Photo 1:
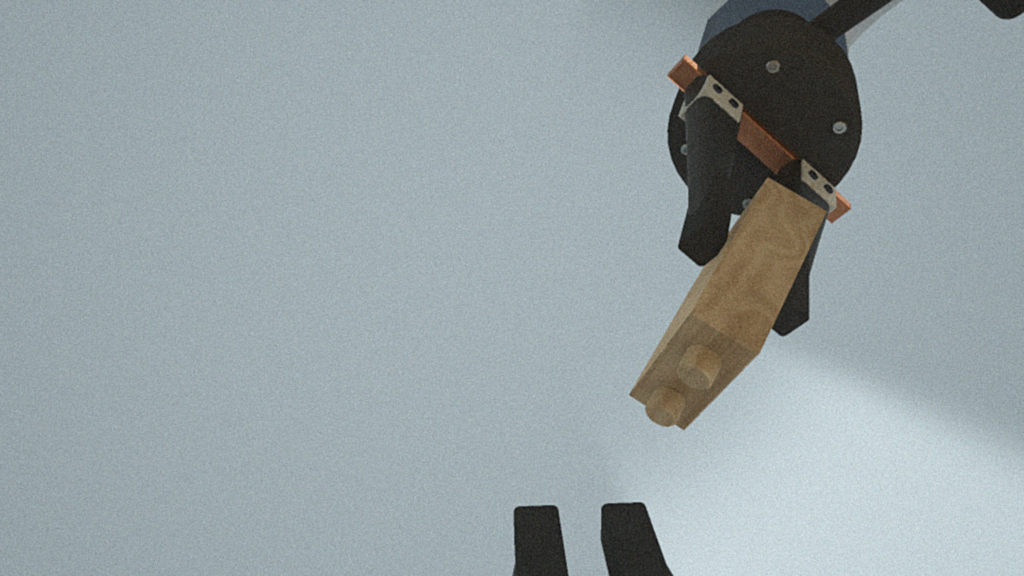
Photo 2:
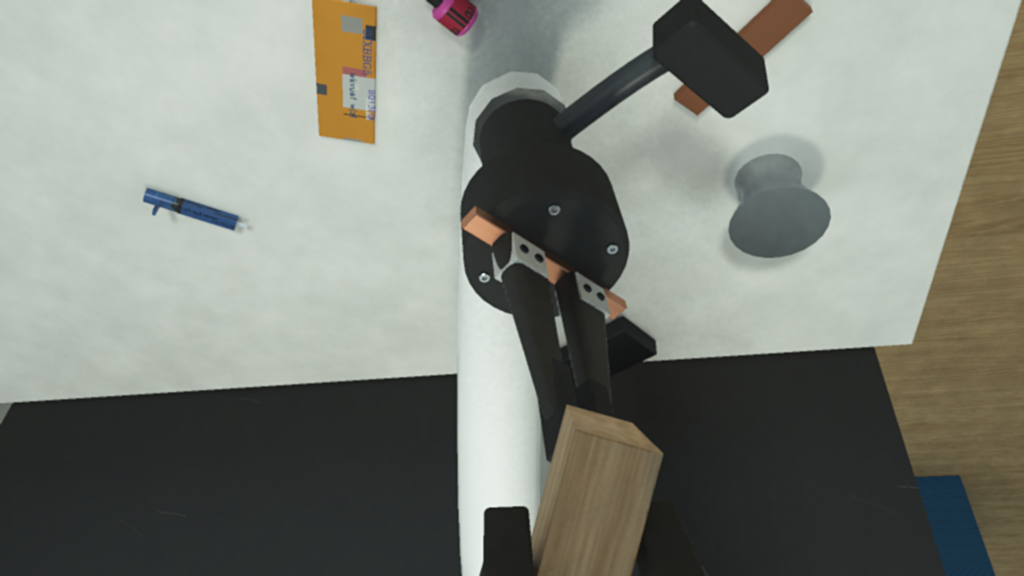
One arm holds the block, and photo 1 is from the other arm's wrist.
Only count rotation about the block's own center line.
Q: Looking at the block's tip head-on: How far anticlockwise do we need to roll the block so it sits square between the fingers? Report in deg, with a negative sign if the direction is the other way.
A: -17
